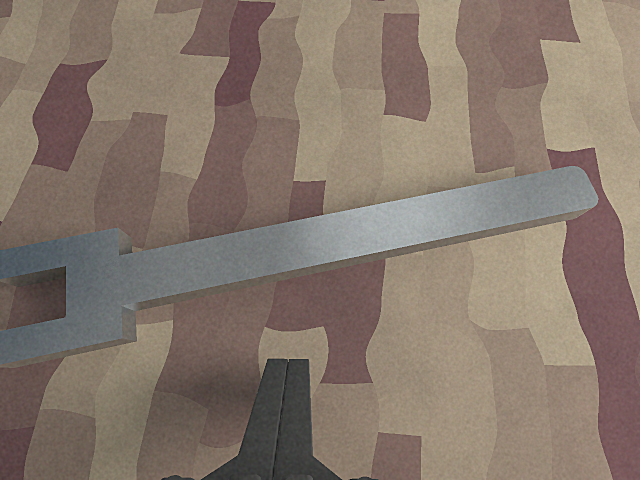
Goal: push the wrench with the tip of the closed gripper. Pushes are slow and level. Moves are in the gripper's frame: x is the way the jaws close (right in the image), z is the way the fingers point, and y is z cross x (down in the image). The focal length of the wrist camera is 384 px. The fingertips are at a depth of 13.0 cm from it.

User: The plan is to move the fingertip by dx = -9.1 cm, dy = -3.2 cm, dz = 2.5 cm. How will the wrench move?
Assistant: It slides, and turns clockwise by about 15° (seen from above).

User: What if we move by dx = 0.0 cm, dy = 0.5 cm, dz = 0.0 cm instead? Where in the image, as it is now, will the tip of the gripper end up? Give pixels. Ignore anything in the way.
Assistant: (288, 390)

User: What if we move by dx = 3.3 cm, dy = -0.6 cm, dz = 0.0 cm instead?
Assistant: (386, 364)
